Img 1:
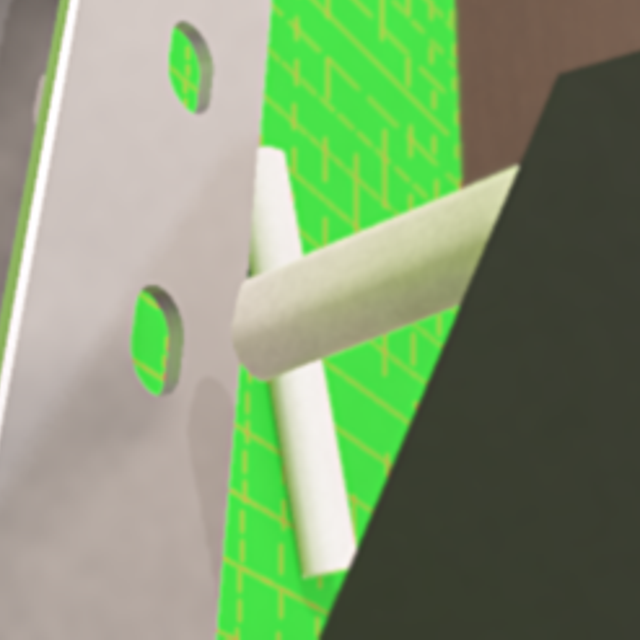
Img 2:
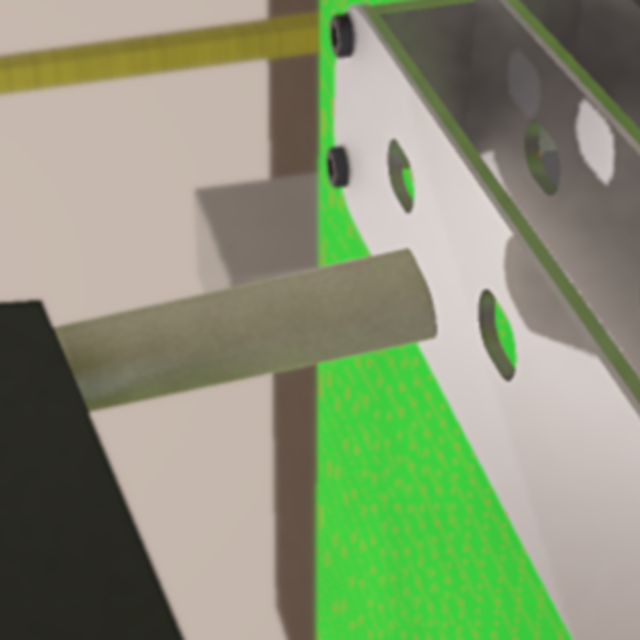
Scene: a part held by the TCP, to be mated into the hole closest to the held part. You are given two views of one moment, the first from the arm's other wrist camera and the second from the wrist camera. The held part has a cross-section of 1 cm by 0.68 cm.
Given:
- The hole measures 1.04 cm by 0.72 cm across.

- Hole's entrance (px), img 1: [158, 339]
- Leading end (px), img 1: [260, 329]
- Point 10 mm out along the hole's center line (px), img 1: [254, 309]
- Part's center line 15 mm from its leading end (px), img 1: [395, 274]
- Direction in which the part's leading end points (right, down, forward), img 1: [-0.85, 0.38, 0.35]
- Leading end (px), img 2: [420, 292]
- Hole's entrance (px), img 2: [496, 334]
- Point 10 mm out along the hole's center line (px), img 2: [392, 347]
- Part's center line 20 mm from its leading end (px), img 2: [213, 337]
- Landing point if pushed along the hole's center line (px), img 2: [495, 283]
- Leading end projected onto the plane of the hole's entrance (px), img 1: [192, 350]

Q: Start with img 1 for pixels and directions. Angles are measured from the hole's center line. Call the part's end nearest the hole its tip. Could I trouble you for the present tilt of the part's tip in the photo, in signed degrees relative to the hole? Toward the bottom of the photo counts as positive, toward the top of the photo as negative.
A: +4°

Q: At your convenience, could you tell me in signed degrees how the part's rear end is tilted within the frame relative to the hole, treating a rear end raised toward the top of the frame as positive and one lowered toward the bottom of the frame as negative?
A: +4°

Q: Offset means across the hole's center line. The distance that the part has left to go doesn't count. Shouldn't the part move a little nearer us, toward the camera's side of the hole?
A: Yes

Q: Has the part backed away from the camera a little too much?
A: Yes

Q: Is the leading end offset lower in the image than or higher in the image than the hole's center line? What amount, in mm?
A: 1.8 mm lower

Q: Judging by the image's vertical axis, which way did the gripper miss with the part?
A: Down

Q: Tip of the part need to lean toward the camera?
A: Yes

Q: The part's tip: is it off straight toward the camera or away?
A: Away, by 6°.

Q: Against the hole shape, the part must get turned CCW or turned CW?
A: CCW

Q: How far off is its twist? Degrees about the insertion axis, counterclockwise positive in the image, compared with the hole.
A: -8

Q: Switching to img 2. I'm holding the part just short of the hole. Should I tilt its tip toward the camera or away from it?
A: Away from the camera.
